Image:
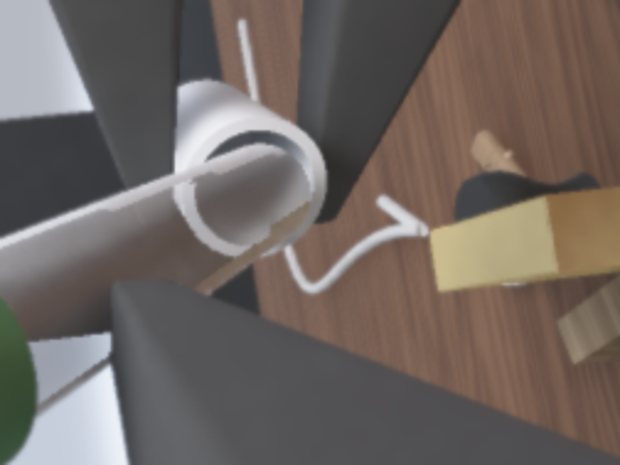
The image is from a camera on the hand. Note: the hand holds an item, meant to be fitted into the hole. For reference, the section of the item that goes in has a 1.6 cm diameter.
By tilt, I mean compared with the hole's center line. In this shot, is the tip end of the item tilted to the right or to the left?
It's tilted to the right.
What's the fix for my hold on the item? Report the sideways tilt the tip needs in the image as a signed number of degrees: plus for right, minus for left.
-32°
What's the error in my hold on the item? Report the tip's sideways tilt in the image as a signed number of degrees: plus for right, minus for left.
32°
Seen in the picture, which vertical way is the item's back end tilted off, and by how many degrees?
Up, 3°
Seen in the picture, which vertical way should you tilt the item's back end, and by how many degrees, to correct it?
Down, 3°
